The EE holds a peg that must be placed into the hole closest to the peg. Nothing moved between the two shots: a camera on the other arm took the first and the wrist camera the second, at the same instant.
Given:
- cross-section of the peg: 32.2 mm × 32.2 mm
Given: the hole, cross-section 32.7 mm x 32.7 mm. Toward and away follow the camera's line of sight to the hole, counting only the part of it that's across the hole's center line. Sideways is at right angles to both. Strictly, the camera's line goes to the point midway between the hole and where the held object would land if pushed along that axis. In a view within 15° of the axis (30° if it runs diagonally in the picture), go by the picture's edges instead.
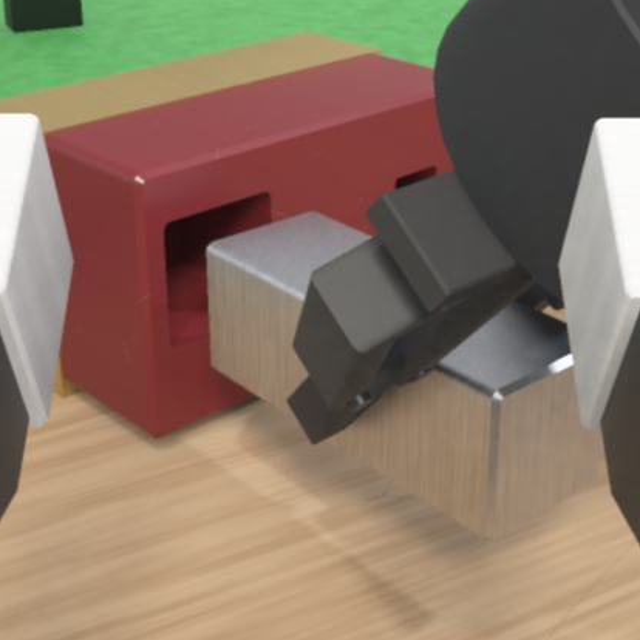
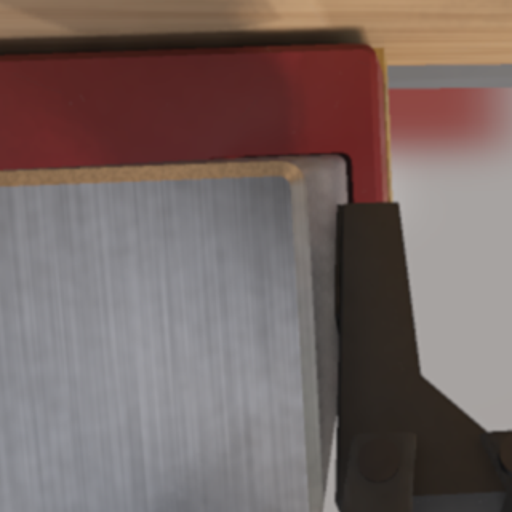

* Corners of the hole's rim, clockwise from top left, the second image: x=202, y=157, x=351, y=151, x=358, y=296, x=213, y=302
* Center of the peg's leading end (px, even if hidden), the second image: x=268, y=236

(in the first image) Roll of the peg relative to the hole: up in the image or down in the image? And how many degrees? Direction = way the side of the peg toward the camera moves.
0.0°
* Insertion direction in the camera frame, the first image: [-0.68, -0.27, 0.68]
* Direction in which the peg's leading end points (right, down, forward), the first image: [-0.64, -0.29, 0.71]
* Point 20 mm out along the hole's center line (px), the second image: x=264, y=239
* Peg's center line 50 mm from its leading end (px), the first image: x=409, y=365
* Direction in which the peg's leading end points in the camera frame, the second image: [-0.07, -0.10, 0.99]
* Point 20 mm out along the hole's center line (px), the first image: x=274, y=293
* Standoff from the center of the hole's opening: 15.4 mm
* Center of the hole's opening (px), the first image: x=221, y=268

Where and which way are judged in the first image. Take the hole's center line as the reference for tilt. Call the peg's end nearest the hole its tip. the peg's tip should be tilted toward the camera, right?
yes

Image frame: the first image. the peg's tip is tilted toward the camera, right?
no
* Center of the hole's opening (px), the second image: x=281, y=228
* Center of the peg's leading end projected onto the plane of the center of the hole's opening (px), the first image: x=221, y=268
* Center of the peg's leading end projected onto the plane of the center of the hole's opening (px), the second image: x=281, y=228
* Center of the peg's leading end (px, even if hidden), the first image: x=262, y=287
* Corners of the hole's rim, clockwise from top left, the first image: x=162, y=223, x=270, y=189, x=274, y=309, x=170, y=349
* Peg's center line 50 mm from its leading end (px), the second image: x=216, y=280
